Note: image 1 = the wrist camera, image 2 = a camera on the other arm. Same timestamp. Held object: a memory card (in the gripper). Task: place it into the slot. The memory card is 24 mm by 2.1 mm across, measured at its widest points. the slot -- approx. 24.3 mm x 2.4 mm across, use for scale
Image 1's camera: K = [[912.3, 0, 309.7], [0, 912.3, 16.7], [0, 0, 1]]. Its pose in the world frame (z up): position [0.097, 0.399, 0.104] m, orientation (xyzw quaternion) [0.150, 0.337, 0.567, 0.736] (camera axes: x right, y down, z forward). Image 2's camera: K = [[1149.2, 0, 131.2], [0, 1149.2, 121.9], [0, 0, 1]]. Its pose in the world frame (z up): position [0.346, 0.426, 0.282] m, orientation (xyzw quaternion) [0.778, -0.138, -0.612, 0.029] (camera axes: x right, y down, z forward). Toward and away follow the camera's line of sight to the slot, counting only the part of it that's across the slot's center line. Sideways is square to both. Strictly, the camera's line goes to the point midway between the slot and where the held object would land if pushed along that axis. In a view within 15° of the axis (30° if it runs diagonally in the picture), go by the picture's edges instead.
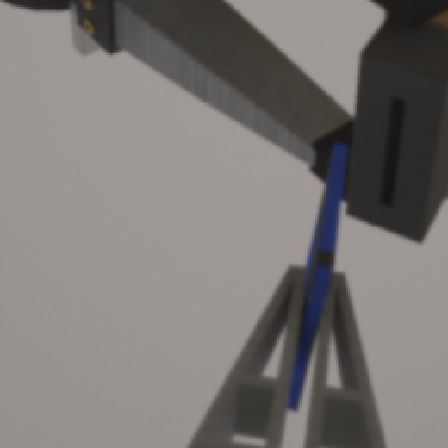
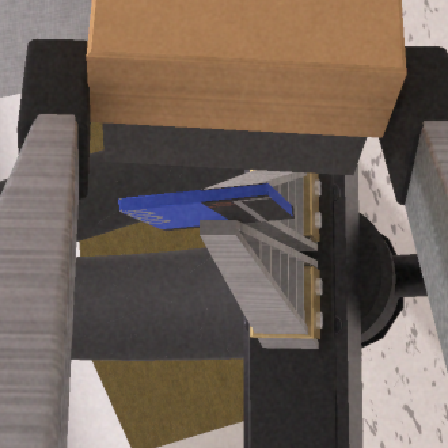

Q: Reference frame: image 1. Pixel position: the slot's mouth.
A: (391, 154)
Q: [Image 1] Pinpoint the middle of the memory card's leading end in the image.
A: (325, 207)
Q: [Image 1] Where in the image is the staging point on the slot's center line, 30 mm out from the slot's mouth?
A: (313, 282)
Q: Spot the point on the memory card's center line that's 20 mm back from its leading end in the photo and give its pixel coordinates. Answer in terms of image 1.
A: (315, 284)
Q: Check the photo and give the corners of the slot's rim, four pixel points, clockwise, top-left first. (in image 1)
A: (391, 95), (405, 100), (391, 208), (378, 204)
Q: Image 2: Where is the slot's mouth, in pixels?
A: (229, 126)
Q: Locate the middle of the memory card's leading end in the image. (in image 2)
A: (192, 197)
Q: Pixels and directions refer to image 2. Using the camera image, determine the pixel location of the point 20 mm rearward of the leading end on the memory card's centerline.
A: (216, 211)
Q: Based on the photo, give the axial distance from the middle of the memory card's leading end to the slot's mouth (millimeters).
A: 11.8
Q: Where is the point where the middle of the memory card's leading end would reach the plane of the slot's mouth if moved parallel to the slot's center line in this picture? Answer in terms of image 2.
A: (195, 161)
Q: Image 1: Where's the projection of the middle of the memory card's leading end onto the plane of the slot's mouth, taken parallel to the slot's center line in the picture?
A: (354, 163)
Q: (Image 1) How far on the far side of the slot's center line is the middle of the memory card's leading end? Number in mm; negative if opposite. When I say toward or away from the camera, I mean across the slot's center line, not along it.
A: 6.6
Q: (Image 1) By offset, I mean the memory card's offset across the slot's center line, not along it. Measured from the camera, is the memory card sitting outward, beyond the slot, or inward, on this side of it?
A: Outward
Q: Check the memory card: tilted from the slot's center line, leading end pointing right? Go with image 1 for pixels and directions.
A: no
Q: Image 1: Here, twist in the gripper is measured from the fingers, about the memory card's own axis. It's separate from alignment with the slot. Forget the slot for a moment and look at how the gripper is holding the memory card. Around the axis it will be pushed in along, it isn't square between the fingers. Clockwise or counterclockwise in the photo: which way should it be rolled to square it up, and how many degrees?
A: counterclockwise, 5 degrees
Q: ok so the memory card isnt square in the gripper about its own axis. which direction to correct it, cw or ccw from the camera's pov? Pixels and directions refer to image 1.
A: ccw
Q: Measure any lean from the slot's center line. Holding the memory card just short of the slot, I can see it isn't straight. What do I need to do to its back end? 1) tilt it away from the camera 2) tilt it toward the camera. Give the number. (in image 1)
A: 1
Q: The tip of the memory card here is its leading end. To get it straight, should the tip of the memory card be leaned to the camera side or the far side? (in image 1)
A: Lean it 20° to the camera side.
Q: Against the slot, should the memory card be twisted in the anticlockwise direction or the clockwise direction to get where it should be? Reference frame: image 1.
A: anticlockwise
